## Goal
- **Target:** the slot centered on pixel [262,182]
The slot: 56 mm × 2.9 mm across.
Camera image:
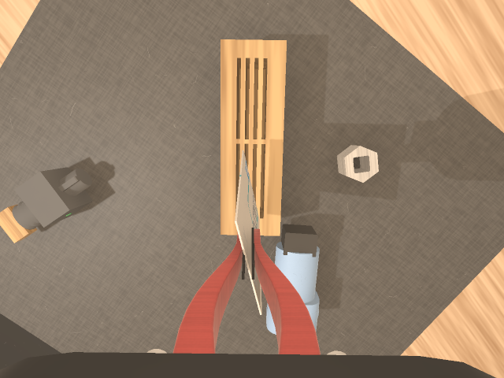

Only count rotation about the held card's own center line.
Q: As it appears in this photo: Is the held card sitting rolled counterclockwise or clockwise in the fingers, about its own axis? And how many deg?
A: counterclockwise, 13°

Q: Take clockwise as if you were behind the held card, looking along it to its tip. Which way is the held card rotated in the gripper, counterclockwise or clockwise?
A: counterclockwise
